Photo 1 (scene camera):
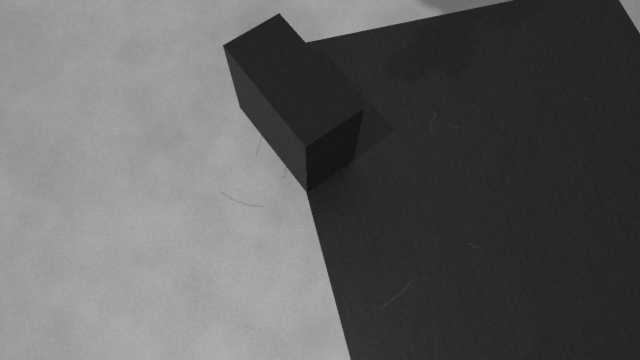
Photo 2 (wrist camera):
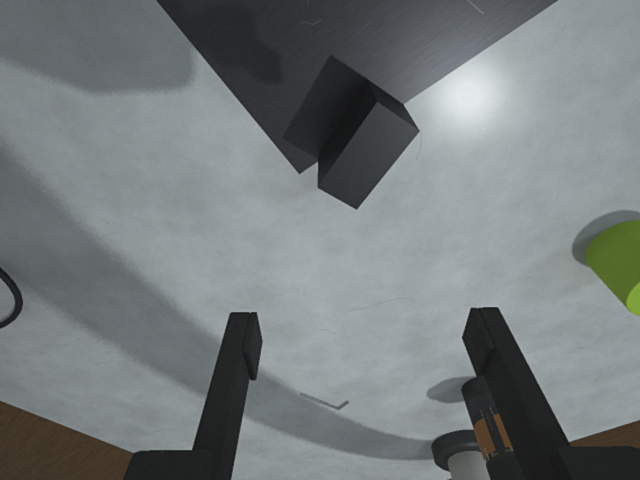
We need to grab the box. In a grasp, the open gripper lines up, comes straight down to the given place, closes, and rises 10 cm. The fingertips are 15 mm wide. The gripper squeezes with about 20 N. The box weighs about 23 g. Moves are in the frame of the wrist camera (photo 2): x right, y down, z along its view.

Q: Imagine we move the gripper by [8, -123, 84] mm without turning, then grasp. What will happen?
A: The fingers miss it, and close on air.

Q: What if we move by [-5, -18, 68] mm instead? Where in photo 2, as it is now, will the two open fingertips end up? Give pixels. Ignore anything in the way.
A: [271, 262] and [403, 259]

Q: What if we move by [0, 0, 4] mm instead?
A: [262, 323] and [460, 319]

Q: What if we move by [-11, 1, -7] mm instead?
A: [221, 335] and [438, 331]

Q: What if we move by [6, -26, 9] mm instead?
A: [281, 249] and [473, 244]

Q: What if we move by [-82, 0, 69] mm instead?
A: [127, 295] and [257, 292]

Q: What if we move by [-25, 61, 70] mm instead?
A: [235, 410] and [365, 409]

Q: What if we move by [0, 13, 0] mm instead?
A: [260, 363] and [465, 360]
